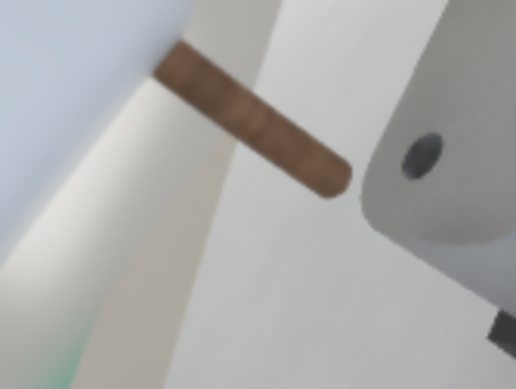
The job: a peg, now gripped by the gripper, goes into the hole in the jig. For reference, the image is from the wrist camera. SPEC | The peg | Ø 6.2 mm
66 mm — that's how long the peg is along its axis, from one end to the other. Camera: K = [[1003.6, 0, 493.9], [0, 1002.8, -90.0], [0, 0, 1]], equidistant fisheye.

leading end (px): (341,183)
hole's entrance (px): (422,156)
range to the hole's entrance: 14.6 cm
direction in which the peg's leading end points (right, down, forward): [0.64, 0.62, 0.45]
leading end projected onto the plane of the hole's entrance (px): (394,219)
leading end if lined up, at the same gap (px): (371,118)
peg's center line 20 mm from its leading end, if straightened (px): (229,105)
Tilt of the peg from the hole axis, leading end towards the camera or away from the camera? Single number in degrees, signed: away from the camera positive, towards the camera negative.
0
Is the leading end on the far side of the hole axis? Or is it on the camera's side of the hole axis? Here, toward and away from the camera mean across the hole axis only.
camera's side
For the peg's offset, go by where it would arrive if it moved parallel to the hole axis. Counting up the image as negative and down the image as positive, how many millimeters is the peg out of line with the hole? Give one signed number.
+9.8 mm
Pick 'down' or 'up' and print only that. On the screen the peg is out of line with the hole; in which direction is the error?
down
